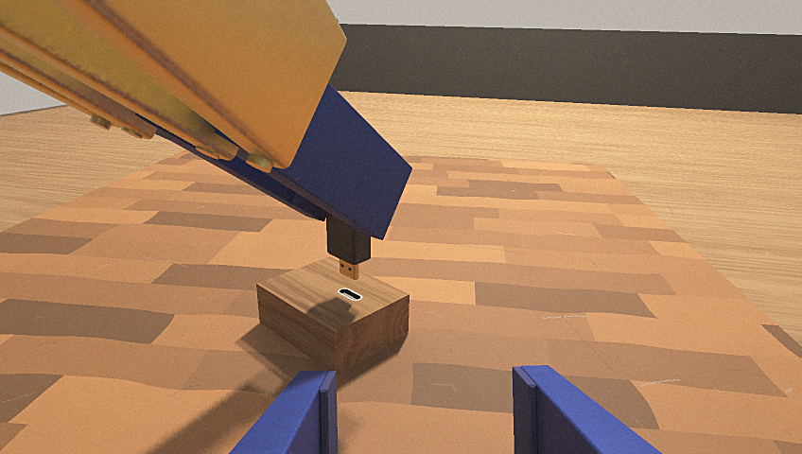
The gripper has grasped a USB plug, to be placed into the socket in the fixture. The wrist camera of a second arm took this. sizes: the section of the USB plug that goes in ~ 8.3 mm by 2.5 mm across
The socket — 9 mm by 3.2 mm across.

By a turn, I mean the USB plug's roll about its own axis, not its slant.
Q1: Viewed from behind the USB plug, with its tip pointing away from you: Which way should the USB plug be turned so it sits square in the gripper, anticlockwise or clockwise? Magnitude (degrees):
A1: Anticlockwise, 7°

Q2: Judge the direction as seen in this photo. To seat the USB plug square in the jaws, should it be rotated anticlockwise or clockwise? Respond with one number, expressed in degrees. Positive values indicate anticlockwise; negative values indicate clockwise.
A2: 7

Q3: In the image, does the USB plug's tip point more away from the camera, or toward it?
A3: Away
